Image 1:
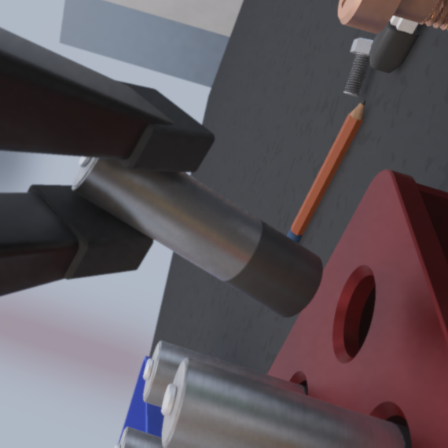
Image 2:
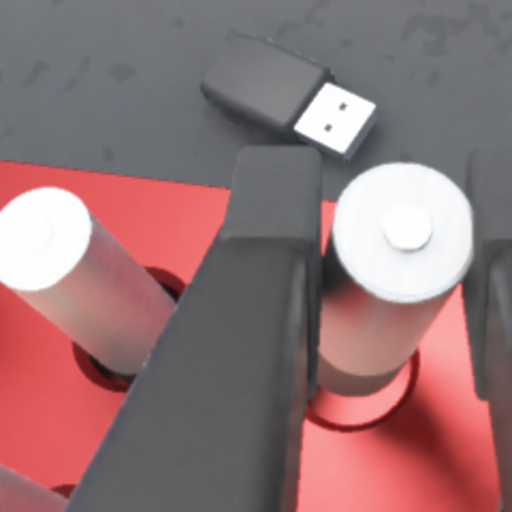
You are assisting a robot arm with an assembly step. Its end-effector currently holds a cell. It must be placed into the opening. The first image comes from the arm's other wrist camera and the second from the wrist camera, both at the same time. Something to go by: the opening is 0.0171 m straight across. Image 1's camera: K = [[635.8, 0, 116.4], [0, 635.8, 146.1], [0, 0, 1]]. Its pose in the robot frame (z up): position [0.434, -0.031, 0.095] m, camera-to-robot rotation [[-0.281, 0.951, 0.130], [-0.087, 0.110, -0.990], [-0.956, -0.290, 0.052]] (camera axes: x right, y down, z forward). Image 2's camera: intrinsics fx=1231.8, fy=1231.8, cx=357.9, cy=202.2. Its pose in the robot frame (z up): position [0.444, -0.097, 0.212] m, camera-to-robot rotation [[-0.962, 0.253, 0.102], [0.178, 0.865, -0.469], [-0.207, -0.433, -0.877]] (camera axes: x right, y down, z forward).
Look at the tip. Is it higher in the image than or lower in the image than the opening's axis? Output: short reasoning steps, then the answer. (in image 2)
Tip at (353,346), opening at (350,363)
Gap along the axis ≈ 12.7 mm
Pushed straight in, it lands at (372,375)
Its miss has a component of 13.3 px down in the image
Scale that way ≈ 6.65 px/mm
Offset = 13.3 / 6.65 = 2.0 mm
So: lower
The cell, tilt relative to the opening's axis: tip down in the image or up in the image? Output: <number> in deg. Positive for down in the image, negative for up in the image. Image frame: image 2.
-7
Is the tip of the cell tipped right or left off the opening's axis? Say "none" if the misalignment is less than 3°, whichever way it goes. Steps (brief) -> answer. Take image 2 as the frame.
Tip at (353,346)
50 mm back along its center line: (406,230)
If it were straight, that would be at (246,178)
The difference has a component of 154.2 px right
At about 10.03 px/mm, that's 154.2 / 10.03 = 15.4 mm
Its back end leans asin(15.4 / 50) = 18° that way, so its tip points left
So: left
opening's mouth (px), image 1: (352,313)
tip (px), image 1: (299,286)
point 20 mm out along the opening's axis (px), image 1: (258,283)
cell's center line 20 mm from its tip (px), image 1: (219,236)
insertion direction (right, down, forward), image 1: [0.96, 0.29, -0.05]
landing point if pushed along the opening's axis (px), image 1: (361,305)
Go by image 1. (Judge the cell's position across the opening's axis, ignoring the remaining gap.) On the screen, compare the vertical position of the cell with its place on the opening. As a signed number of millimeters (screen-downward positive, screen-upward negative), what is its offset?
-2.0 mm
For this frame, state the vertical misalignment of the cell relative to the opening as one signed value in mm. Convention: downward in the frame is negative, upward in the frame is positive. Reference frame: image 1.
+2.0 mm
